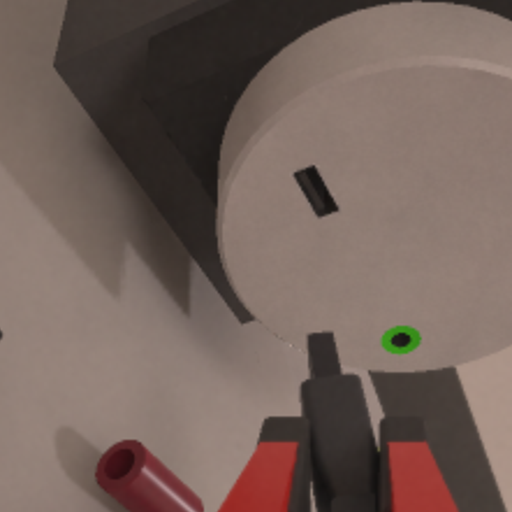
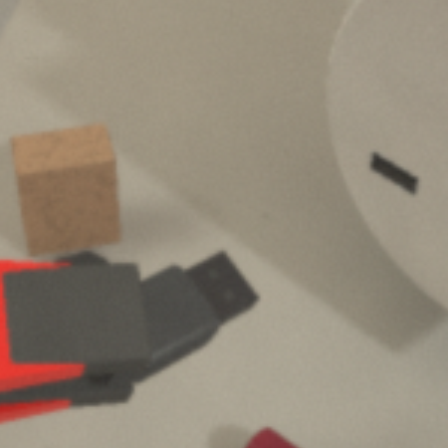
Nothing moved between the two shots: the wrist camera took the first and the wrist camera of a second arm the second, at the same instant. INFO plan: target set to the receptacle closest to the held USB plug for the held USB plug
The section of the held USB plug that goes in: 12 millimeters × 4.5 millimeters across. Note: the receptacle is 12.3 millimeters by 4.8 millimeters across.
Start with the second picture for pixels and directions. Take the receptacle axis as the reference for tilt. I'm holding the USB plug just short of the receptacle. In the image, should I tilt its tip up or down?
Up
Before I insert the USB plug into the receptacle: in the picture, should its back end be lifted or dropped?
Dropped
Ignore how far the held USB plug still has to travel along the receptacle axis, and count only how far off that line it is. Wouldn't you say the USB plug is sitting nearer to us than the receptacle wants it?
No
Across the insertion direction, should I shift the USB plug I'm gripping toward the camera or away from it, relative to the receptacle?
I should shift it toward the camera.
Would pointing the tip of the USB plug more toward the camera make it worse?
No
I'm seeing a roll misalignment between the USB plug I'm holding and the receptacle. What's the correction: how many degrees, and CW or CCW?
23° CCW
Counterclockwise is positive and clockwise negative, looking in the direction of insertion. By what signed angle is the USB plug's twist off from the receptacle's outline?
-23°
